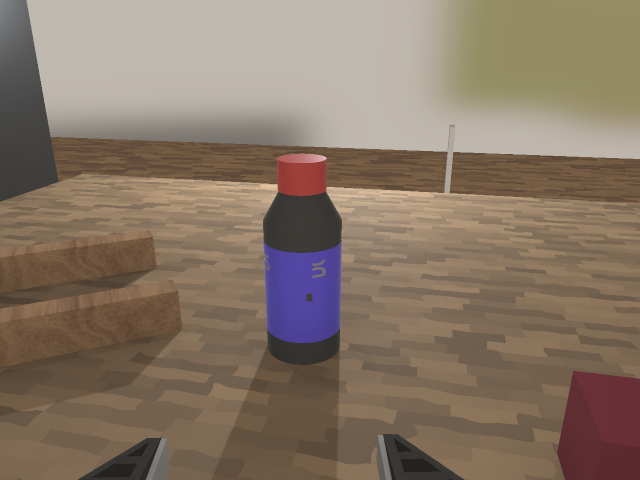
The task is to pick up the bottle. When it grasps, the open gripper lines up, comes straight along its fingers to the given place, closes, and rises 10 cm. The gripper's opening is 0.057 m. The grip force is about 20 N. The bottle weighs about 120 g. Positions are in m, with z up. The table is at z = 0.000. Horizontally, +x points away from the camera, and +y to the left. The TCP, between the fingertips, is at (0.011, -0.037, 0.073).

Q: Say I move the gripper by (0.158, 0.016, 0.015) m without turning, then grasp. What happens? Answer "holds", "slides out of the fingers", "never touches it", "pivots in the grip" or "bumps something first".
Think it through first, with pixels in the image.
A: Open fingertips: (216, 221) and (319, 220)
Their height above the table: 0.088 m
Way in: a finger hits the bottle at (319, 230).
Answer: bumps something first
